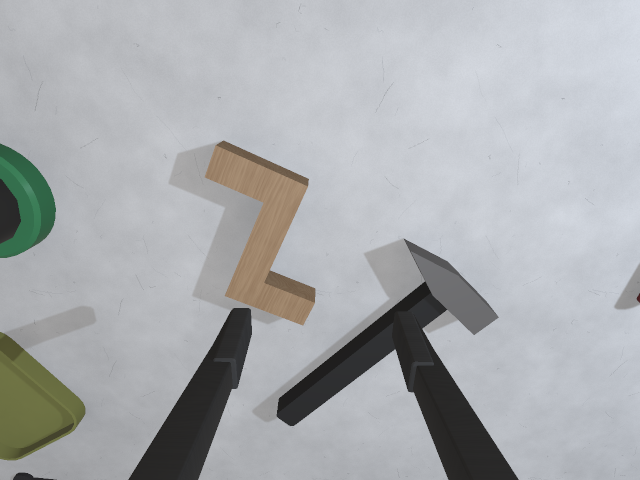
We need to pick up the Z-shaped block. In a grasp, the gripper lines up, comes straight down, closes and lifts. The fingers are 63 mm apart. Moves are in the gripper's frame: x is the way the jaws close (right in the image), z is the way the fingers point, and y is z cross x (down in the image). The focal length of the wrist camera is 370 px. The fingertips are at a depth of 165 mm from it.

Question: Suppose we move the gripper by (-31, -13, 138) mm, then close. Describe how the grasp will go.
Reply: It's held firmly, and lifts cleanly.

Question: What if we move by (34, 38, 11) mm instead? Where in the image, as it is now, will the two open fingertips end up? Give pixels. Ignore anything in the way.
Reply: (325, 371) and (447, 374)

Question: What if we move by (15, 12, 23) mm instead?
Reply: (289, 315) and (411, 317)
